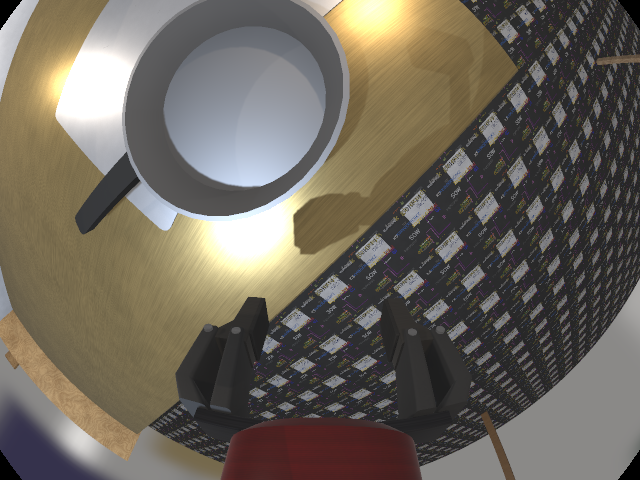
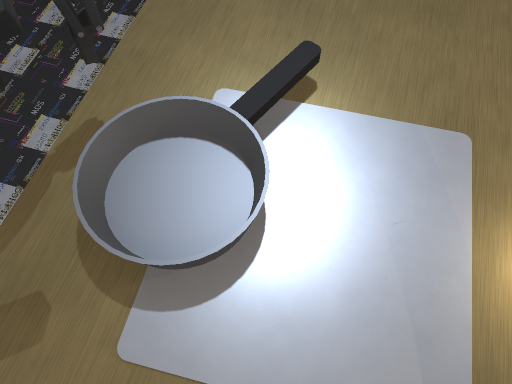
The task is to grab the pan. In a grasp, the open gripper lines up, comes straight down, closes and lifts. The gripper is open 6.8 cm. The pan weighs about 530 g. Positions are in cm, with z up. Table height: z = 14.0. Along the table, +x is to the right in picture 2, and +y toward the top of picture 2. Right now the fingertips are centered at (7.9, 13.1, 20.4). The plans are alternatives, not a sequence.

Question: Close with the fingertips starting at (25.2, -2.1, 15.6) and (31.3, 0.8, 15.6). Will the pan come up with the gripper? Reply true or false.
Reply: false

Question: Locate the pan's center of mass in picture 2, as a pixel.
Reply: (184, 180)

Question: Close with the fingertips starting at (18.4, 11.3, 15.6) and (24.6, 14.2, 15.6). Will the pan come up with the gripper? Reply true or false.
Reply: false

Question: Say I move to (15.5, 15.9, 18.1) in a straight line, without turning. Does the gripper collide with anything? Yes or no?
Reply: No

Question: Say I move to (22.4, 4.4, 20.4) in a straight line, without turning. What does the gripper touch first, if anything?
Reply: Nothing

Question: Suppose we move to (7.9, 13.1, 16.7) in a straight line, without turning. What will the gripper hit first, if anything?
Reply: Nothing
